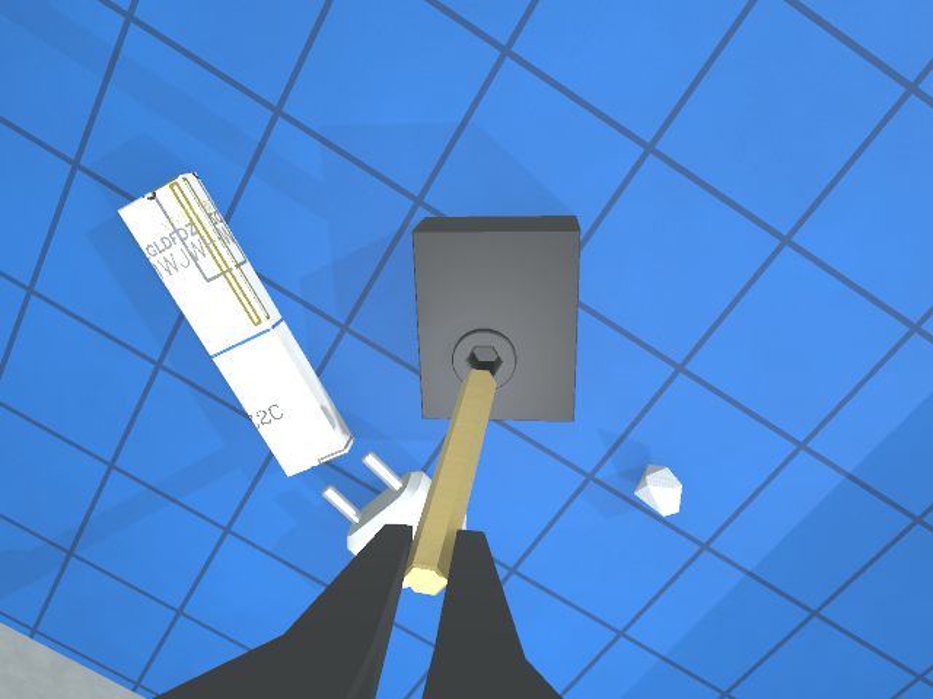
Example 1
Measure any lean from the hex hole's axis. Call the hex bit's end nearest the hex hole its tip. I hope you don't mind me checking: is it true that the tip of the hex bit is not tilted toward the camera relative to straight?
No
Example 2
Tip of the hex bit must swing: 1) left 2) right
1
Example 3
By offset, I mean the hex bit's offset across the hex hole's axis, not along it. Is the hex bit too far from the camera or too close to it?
Too far from the camera, by 1 mm.
